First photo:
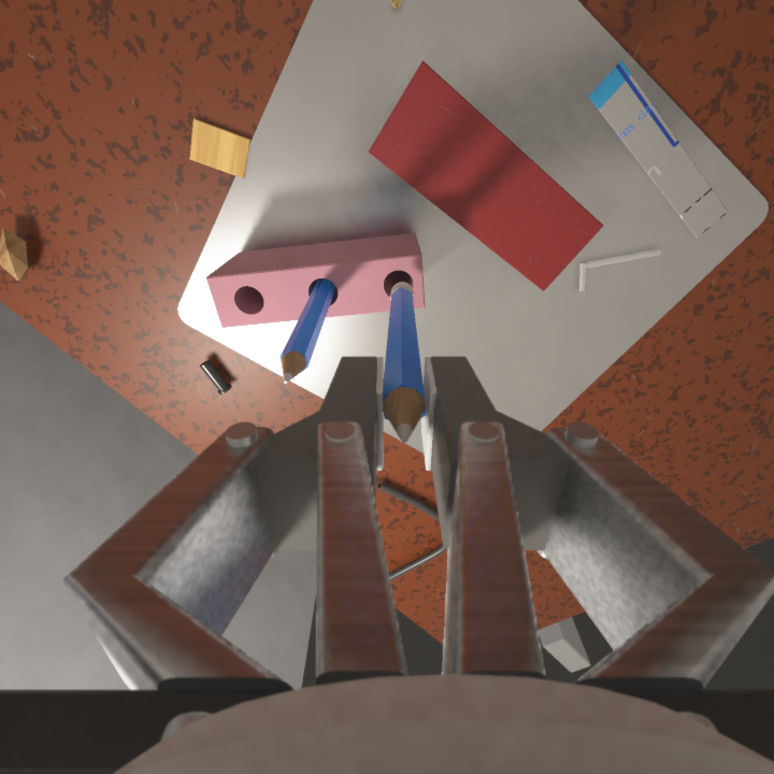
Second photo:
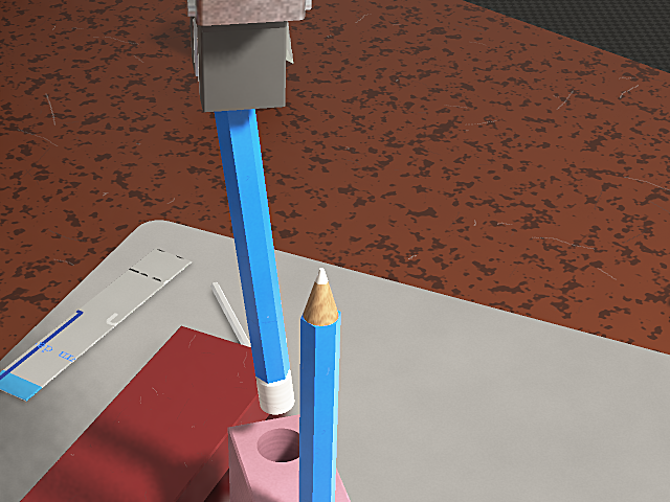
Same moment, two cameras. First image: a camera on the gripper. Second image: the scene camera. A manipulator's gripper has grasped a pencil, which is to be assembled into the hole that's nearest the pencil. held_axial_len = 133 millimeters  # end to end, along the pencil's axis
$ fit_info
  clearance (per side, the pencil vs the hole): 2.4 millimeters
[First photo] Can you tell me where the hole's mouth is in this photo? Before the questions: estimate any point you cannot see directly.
x=398, y=285

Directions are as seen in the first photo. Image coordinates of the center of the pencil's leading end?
x=402, y=292

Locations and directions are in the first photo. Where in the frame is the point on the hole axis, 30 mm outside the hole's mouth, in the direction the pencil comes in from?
x=400, y=305

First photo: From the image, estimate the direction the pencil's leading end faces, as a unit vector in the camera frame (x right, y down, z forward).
[0.03, -0.41, 0.91]

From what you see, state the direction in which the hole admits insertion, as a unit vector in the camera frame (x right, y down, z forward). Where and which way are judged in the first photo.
[0.00, -0.50, 0.86]

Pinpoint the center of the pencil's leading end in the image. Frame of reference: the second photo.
x=277, y=404

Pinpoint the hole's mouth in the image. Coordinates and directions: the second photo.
x=281, y=445

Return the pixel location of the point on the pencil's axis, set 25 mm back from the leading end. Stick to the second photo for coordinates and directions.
x=268, y=341

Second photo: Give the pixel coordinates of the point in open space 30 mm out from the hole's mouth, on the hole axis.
x=281, y=368

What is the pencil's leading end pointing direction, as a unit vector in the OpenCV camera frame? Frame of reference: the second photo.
[0.08, 0.79, 0.60]

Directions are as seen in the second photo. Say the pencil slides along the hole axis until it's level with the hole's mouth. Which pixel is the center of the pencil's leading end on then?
x=277, y=442

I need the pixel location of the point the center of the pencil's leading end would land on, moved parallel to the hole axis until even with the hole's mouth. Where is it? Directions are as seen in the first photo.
x=401, y=283

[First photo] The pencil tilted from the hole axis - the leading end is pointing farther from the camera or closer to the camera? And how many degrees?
6° farther

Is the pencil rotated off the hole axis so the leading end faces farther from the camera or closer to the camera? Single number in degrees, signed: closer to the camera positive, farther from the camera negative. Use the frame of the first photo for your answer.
-6

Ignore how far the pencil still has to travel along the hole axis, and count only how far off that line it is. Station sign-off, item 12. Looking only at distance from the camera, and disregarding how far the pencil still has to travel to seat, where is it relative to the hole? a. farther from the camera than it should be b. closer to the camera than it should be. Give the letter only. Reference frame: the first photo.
b

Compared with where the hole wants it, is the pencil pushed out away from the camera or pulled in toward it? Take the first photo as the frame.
Pulled in
